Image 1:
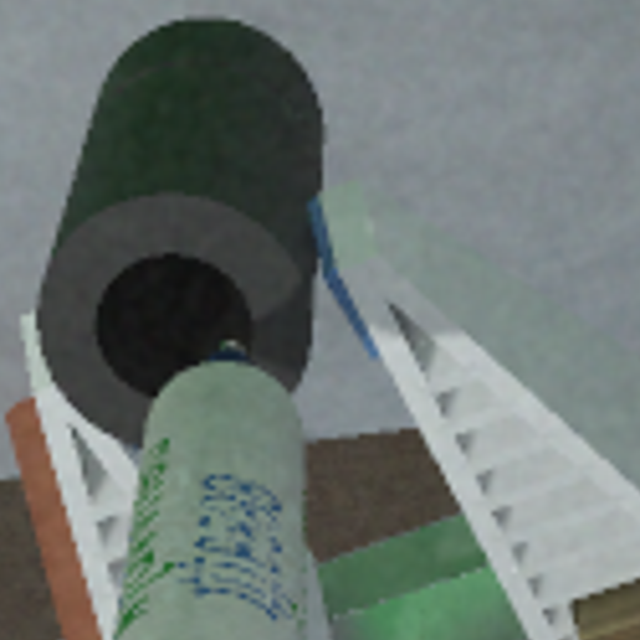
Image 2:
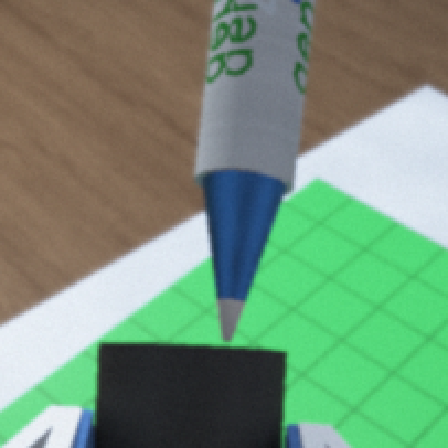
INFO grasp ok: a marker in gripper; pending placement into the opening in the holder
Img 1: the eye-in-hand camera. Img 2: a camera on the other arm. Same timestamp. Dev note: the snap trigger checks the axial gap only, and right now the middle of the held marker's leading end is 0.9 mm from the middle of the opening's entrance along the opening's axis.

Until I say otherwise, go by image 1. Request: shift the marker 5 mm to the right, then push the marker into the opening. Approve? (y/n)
No. That move goes the wrong way. Swing the marker's back end 5.8 degrees further from the camera, pivoting on its leading end. Move the marker 5 mm to the left. Then guide it straight in.
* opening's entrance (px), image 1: (174, 329)
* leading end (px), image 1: (231, 347)
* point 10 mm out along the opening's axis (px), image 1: (164, 384)
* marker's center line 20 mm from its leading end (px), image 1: (224, 441)
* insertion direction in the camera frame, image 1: [0.08, -0.63, 0.77]
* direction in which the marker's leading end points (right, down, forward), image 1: [0.05, -0.55, 0.83]
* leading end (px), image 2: (226, 341)
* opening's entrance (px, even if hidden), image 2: (192, 347)
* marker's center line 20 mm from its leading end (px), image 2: (244, 179)
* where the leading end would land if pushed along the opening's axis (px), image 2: (226, 348)
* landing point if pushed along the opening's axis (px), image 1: (232, 342)

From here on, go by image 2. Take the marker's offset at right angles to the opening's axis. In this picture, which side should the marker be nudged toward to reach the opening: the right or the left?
It should be nudged toward the left.

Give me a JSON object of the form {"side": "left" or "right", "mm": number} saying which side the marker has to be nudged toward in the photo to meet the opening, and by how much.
{"side": "left", "mm": 4}
